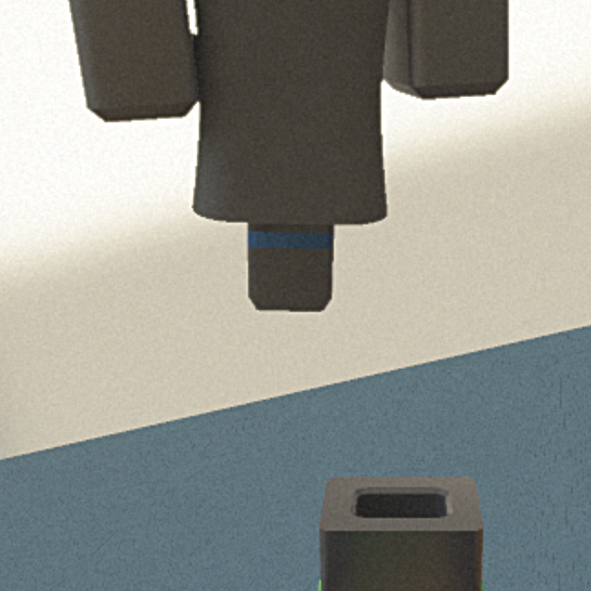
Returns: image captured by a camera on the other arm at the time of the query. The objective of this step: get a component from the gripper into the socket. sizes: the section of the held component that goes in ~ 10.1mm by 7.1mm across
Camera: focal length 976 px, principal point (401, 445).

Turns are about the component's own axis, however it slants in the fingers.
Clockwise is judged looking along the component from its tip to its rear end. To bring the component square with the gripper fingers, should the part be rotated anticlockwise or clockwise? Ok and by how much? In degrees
7 degrees clockwise
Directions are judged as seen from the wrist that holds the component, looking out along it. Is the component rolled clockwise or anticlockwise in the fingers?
clockwise
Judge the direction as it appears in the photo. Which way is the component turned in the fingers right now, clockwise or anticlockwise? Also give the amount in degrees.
7 degrees clockwise
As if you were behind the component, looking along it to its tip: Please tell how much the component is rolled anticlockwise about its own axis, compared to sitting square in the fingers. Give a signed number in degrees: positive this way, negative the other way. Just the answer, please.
-7
